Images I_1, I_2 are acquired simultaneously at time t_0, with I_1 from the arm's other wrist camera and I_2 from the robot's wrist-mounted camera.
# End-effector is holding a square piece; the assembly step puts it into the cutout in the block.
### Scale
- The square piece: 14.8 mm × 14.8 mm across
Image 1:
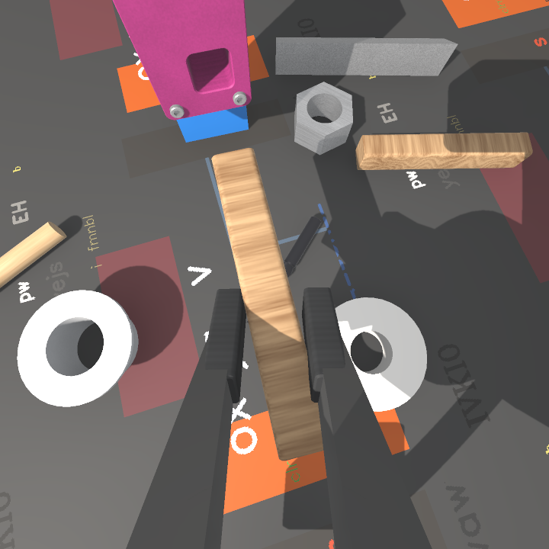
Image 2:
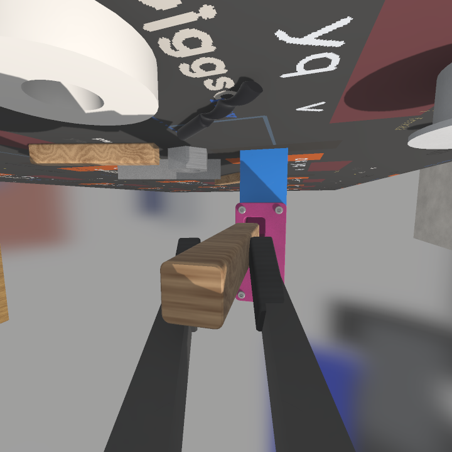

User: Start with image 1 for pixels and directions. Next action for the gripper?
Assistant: It's lined up and straight, so slide it straight in.
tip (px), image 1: [234, 163]
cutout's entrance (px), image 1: [211, 72]
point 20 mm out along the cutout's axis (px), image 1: [222, 114]
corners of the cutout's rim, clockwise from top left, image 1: [185, 56], [229, 47], [234, 86], [196, 94]
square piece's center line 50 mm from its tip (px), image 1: [267, 297]
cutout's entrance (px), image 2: [254, 227]
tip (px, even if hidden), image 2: [247, 234]
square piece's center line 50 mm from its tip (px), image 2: [230, 252]
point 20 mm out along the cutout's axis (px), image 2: [251, 230]
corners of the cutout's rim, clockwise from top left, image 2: [244, 216], [265, 217], [264, 238], [243, 237]
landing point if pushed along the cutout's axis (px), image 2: [253, 227]
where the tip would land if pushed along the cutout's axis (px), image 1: [212, 72]
